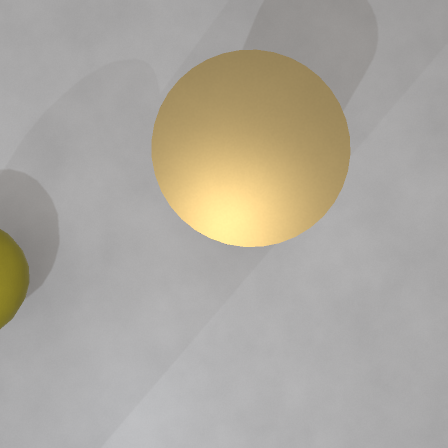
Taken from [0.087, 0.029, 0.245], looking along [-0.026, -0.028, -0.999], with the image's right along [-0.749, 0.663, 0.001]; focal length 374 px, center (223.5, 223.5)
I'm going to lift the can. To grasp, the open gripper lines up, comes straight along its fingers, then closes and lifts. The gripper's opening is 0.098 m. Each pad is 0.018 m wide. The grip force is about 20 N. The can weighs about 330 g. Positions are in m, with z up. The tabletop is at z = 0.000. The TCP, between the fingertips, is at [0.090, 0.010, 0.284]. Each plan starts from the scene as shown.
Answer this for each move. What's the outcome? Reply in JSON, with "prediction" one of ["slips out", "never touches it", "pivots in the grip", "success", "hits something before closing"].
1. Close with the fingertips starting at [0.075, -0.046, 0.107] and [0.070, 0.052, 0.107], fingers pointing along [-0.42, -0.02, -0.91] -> {"prediction": "success"}
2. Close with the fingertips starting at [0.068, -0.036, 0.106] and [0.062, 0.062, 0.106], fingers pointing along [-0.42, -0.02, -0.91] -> {"prediction": "success"}
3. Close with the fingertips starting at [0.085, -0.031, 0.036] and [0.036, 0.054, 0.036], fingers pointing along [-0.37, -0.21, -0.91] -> {"prediction": "success"}
